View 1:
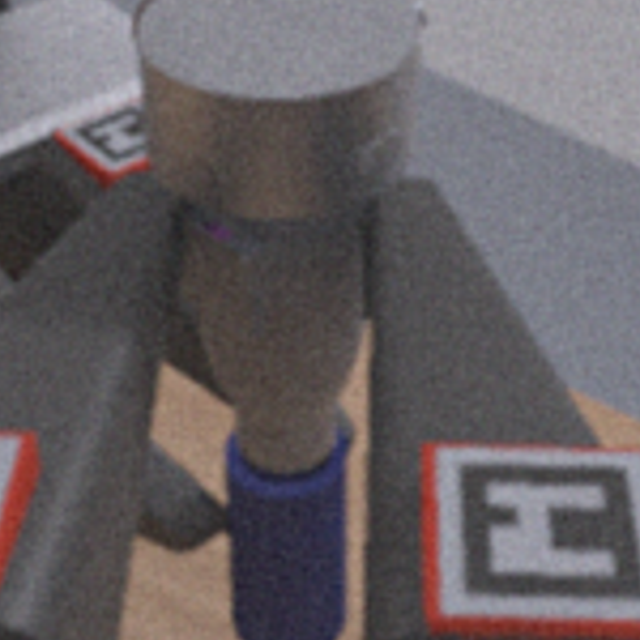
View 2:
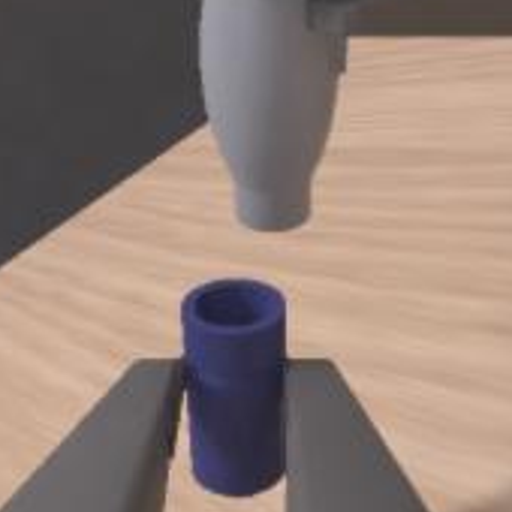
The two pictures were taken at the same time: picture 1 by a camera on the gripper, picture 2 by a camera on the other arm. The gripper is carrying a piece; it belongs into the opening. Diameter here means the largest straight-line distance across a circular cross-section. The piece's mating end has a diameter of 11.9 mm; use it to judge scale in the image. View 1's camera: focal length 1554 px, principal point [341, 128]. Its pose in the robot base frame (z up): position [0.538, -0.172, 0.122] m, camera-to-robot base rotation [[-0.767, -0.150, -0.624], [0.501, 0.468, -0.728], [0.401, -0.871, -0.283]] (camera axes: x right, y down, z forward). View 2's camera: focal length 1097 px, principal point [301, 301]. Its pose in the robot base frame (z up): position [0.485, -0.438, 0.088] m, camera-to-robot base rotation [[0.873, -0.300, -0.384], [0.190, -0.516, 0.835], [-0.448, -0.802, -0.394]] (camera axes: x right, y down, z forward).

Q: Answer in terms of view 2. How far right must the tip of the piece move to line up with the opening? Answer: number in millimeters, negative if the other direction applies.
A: -6.3
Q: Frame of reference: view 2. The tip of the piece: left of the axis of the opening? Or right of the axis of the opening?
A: Right
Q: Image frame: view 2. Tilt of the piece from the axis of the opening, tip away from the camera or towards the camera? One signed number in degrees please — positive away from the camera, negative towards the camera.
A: 0
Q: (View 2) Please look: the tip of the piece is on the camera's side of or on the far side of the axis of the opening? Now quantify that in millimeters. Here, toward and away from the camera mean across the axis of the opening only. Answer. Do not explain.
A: 7.2 mm to the far side
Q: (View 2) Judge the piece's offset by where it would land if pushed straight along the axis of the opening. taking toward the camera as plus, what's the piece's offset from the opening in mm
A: -7.2 mm
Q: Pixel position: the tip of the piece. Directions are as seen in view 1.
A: [285, 437]
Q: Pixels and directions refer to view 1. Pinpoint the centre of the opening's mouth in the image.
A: [286, 450]
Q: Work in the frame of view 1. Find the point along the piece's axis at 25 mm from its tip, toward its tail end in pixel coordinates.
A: [283, 269]
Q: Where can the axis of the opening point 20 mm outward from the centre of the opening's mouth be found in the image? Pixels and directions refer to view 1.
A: [284, 330]
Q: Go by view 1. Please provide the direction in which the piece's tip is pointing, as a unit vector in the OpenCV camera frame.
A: [-0.01, 0.84, 0.54]
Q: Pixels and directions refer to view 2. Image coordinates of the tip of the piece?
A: [273, 214]
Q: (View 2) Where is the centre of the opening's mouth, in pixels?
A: [233, 305]
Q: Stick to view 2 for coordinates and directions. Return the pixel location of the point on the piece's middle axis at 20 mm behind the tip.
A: [270, 89]
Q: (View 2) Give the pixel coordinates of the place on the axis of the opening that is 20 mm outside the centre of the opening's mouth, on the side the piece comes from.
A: [229, 185]
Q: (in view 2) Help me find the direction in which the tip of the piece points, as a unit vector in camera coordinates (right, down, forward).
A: [0.00, 0.85, 0.53]
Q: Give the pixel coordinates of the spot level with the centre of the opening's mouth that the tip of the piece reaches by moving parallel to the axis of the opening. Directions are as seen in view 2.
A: [274, 280]
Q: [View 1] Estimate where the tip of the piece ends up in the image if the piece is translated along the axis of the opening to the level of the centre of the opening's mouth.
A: [287, 506]
